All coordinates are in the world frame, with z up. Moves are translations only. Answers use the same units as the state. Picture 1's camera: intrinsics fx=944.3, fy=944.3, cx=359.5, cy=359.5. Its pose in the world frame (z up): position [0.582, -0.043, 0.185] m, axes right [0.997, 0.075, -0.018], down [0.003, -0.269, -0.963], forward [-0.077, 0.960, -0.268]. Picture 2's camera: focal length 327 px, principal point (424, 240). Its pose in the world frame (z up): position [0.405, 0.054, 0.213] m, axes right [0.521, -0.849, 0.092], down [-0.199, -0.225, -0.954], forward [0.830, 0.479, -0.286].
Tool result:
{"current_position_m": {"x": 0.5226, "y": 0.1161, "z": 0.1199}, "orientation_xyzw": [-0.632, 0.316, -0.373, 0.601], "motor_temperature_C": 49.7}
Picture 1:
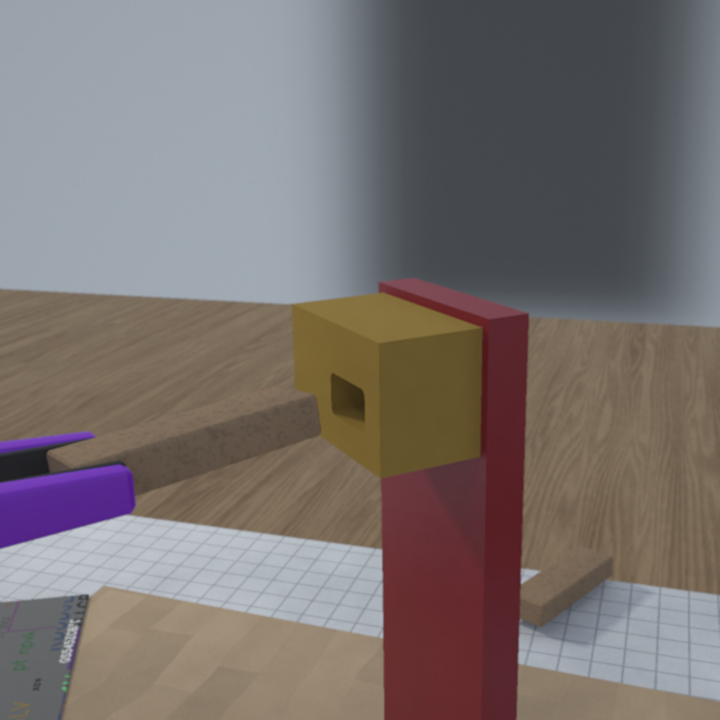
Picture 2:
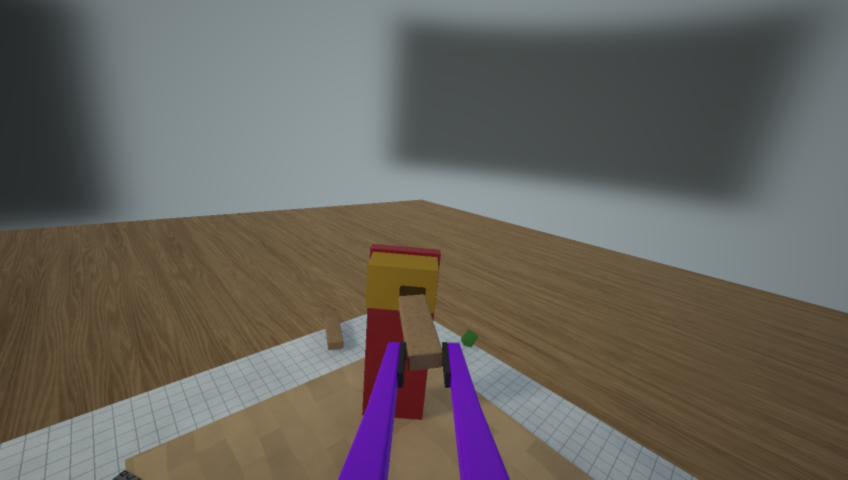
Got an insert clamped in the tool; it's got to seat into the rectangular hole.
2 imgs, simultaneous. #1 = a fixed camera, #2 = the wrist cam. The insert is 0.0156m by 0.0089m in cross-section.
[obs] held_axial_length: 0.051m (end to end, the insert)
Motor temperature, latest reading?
49.7 C

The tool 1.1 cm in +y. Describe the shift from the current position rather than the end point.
{"x": 0.0000, "y": 0.0110, "z": 0.0000}

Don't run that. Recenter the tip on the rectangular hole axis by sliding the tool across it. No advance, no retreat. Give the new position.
{"x": 0.5226, "y": 0.1161, "z": 0.1196}
